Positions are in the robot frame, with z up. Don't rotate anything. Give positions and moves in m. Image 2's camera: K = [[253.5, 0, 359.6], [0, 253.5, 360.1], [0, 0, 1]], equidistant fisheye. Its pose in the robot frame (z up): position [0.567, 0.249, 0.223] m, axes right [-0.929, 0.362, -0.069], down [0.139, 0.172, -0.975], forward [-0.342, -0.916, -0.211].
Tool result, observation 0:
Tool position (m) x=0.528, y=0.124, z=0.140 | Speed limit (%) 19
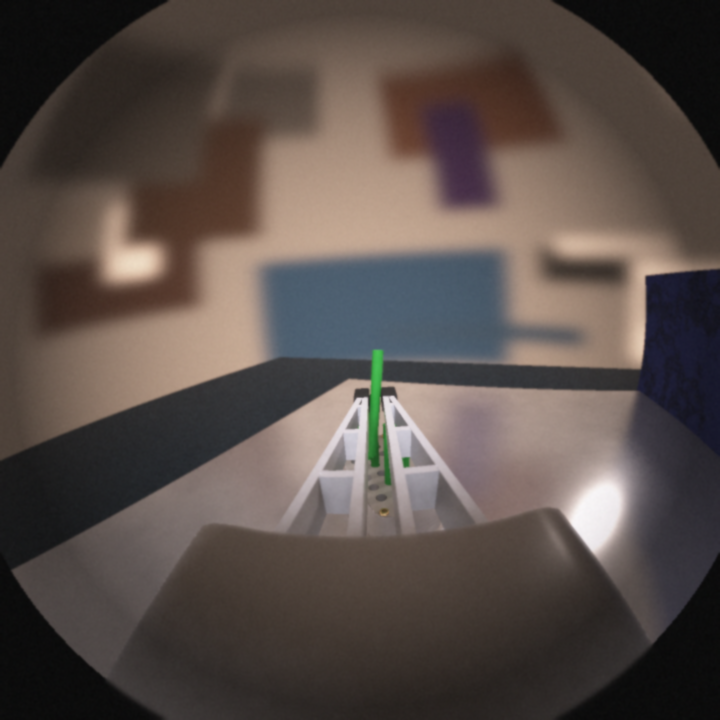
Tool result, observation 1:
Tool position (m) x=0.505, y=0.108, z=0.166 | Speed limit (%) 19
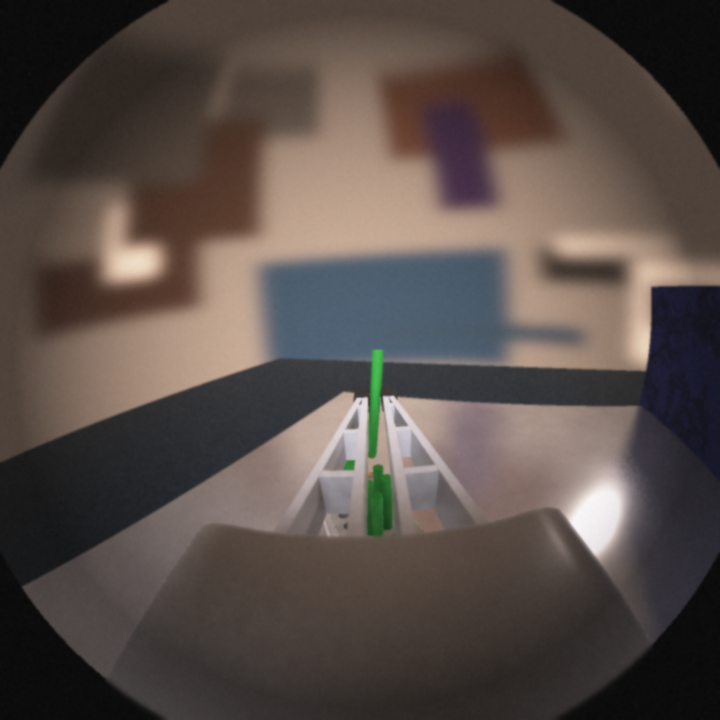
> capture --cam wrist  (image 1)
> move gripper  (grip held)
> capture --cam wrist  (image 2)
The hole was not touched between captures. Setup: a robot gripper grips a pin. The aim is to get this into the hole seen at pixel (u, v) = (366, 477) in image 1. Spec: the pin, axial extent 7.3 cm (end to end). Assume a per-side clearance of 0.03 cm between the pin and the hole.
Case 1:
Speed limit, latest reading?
19%
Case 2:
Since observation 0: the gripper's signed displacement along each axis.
x=-0.023, y=-0.016, z=0.026
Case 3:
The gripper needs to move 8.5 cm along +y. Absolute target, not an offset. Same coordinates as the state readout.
x=0.505, y=0.193, z=0.166
